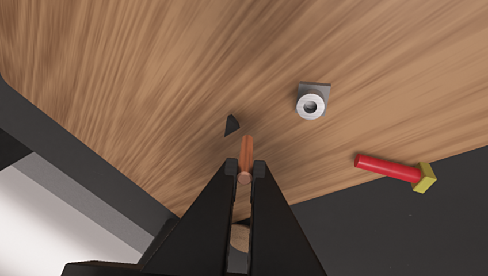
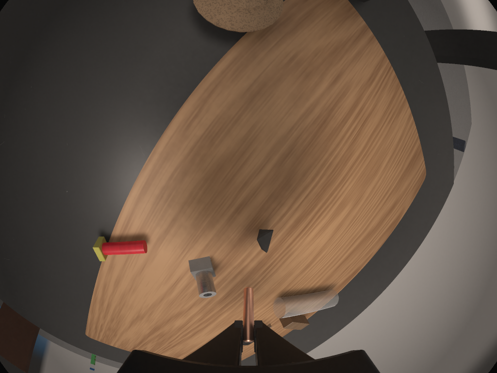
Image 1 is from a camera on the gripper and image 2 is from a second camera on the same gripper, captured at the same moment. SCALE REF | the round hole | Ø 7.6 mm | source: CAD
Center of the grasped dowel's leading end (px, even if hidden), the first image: (247, 139)
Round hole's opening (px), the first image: (310, 107)
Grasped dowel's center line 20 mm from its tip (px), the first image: (246, 155)
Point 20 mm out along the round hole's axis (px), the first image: (307, 116)
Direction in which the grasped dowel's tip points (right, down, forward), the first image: [0.05, -0.43, 0.90]
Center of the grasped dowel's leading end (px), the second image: (248, 288)
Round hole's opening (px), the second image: (207, 294)
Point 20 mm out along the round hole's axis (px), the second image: (212, 316)
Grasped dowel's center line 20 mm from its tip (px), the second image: (248, 313)
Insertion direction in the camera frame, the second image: [-0.29, -0.60, 0.74]
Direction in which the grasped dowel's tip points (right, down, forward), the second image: [0.00, -0.60, 0.80]
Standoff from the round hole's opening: 11 mm
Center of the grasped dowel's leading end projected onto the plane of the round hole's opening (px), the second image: (244, 276)
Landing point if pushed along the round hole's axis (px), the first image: (252, 133)
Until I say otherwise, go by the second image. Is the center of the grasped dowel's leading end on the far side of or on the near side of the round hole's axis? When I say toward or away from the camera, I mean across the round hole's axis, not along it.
Near side
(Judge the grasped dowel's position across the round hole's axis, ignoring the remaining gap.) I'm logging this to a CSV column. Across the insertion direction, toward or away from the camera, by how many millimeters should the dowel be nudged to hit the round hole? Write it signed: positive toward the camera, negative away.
-23
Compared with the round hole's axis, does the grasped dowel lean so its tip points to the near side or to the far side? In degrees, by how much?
2° to the far side
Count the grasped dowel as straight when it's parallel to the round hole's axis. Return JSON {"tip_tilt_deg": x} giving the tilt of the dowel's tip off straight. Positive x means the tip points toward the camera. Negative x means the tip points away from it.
{"tip_tilt_deg": -2}
